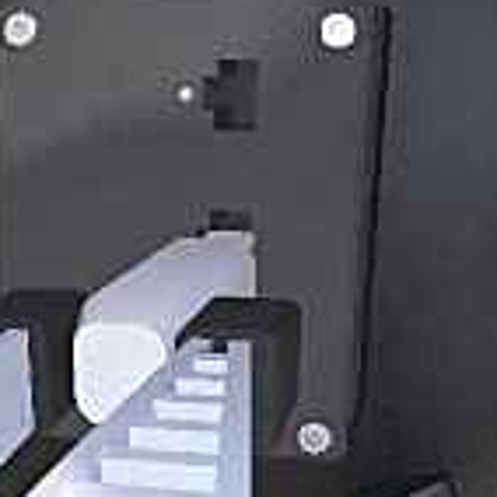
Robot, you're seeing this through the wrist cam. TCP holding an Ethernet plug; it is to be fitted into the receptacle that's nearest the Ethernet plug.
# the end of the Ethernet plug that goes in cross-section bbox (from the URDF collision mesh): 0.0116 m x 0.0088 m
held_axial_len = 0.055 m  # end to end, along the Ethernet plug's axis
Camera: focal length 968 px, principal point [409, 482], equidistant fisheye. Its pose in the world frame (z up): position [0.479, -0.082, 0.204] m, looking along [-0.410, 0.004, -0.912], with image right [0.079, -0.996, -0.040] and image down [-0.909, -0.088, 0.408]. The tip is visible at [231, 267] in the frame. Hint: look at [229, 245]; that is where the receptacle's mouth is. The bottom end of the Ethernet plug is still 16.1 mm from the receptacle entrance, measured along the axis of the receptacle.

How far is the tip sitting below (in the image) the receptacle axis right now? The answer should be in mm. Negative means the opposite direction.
1

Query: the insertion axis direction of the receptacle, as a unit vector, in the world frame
[0.00, 0.00, -1.00]

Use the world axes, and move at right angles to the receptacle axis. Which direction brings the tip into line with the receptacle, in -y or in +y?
+y

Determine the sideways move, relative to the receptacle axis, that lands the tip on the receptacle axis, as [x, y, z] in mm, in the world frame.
[0.3, 3.9, 0.0]

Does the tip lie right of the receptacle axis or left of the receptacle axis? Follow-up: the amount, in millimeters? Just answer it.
right, 4 mm

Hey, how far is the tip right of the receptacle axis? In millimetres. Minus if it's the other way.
4

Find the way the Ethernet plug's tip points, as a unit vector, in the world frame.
[0.00, 0.00, -1.00]

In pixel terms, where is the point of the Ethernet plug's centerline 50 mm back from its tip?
[133, 362]

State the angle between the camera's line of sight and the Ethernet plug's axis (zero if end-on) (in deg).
17 deg

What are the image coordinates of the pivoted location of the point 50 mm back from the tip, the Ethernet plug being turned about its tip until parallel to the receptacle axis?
[133, 362]

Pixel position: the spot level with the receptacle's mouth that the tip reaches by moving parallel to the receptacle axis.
[252, 249]
